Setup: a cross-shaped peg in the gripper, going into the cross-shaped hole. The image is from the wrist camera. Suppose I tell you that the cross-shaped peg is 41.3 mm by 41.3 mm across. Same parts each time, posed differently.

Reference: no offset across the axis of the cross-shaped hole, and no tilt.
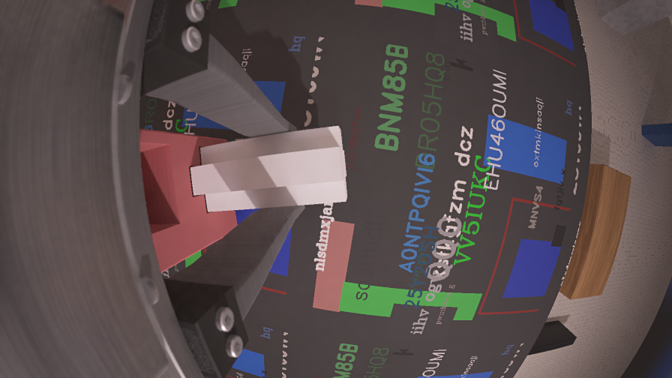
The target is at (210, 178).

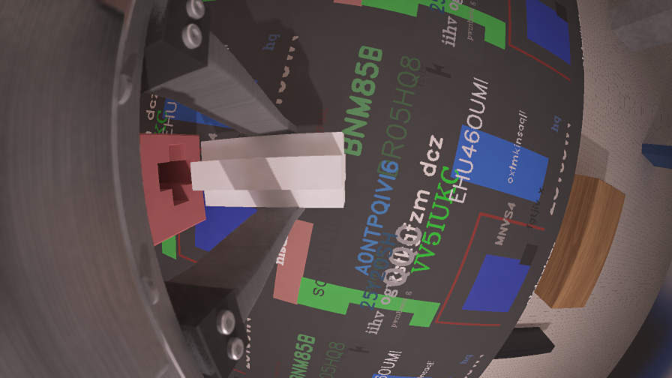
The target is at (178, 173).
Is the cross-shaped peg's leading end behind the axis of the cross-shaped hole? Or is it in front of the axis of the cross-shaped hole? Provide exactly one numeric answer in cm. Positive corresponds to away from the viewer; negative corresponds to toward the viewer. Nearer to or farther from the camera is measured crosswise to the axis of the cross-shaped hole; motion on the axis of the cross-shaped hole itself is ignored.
-0.04
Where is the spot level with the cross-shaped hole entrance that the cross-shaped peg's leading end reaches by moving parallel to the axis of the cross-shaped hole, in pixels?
(178, 174)
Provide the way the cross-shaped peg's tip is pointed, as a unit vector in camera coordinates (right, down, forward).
[-1.00, 0.01, 0.09]
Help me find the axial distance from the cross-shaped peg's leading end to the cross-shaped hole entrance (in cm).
2.90

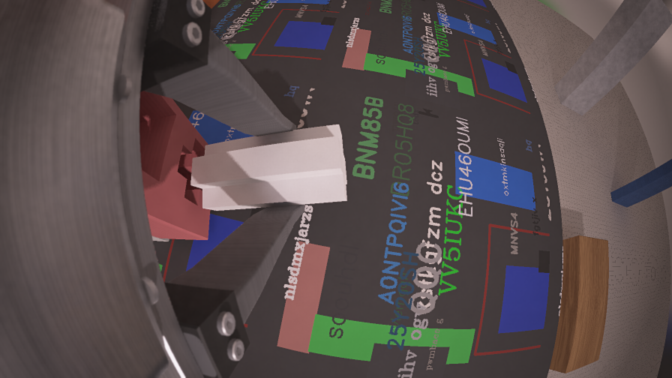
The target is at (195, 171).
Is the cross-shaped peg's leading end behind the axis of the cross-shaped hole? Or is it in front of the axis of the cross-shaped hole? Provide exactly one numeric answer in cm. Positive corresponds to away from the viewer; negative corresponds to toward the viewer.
-0.15
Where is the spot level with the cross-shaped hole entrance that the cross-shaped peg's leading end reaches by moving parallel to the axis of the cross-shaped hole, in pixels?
(195, 179)
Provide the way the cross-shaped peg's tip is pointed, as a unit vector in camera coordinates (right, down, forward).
[-0.99, 0.09, 0.10]
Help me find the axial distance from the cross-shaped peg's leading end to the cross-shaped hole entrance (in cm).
1.23

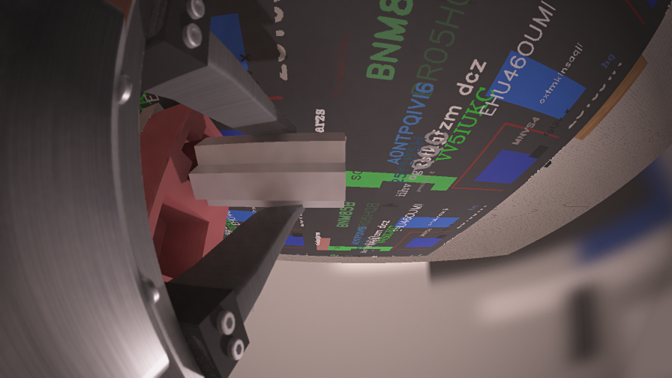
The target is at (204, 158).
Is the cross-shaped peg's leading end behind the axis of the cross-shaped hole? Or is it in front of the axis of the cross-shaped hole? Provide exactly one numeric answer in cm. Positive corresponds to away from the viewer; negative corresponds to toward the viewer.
-0.54
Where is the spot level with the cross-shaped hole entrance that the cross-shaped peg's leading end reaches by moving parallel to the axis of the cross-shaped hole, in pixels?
(201, 172)
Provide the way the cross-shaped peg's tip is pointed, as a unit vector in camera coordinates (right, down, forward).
[-1.00, 0.00, 0.00]
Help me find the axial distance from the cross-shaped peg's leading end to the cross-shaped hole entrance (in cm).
0.48

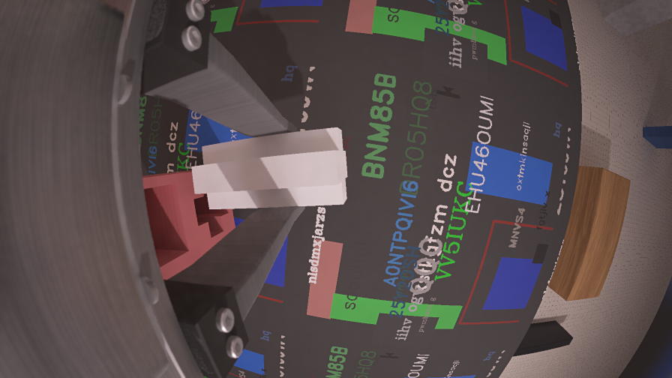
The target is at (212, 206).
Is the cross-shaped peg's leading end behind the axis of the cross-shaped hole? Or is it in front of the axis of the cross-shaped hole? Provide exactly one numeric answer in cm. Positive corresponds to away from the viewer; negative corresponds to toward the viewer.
-1.42
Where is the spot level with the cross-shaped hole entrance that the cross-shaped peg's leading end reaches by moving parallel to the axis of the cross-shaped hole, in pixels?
(198, 178)
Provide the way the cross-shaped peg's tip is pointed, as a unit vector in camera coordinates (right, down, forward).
[-0.99, 0.06, 0.16]
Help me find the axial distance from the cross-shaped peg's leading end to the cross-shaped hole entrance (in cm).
1.22

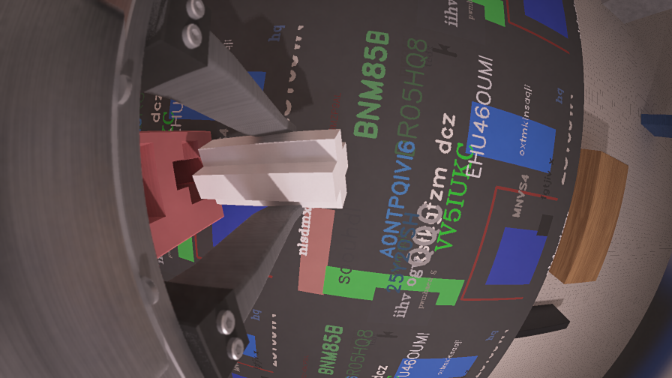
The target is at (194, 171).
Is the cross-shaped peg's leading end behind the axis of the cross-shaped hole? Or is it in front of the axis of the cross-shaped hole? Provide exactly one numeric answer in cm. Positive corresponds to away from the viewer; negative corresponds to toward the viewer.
+0.42
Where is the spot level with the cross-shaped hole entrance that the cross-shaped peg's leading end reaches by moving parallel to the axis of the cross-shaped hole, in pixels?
(198, 174)
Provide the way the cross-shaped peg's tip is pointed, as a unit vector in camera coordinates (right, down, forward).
[-0.98, -0.01, 0.21]
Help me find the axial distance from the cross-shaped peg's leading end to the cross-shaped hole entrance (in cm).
1.48
